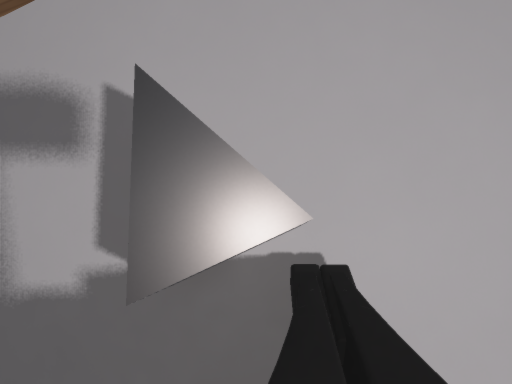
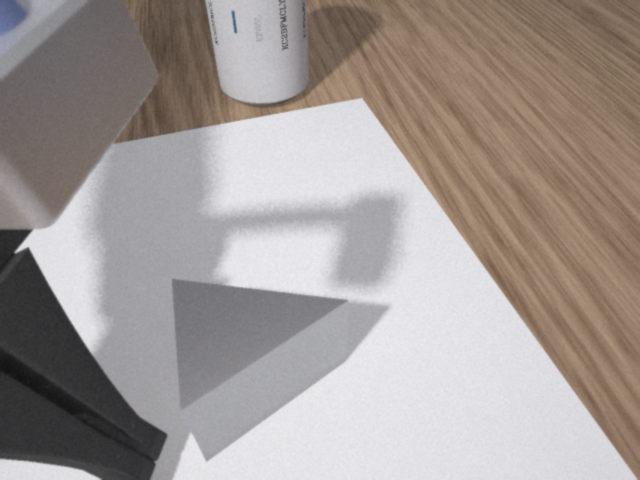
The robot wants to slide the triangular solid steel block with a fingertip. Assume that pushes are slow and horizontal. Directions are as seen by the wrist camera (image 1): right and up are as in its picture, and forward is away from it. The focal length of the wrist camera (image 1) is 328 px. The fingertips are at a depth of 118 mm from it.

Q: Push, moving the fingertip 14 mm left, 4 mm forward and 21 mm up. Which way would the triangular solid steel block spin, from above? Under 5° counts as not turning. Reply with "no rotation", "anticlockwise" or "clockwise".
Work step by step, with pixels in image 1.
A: The push goes from [318, 274] to [278, 214].
In image 1, it goes mostly up.
The center of mass is at [205, 201]. Projected to the push's height, it's at [212, 205].
The push's line passes right of the center of mass.
Pushing up, right of the center of mass, turns it counterclockwise.
Answer: anticlockwise

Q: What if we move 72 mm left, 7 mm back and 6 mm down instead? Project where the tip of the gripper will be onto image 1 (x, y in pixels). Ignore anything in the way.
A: [111, 297]

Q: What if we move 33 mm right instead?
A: [410, 274]
